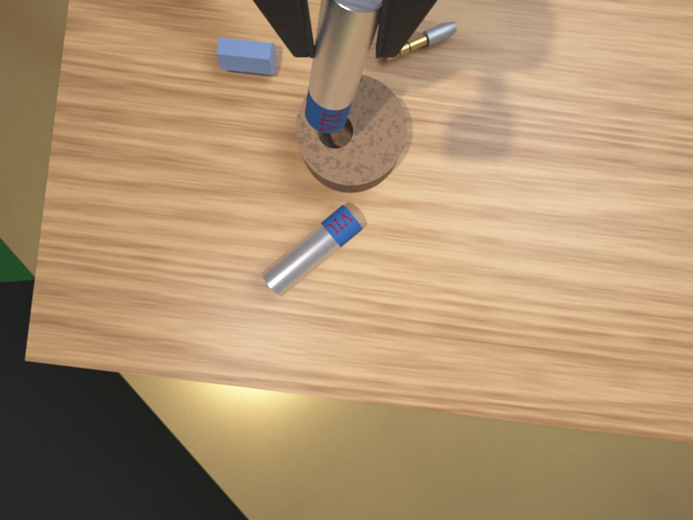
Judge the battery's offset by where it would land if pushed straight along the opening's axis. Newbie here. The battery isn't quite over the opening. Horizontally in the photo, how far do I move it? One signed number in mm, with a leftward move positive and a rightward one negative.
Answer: -4 mm
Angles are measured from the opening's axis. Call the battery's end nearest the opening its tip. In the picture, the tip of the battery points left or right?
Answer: left
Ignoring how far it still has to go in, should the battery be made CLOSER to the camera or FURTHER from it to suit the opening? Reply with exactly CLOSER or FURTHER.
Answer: FURTHER
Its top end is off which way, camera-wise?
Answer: Away from the camera.
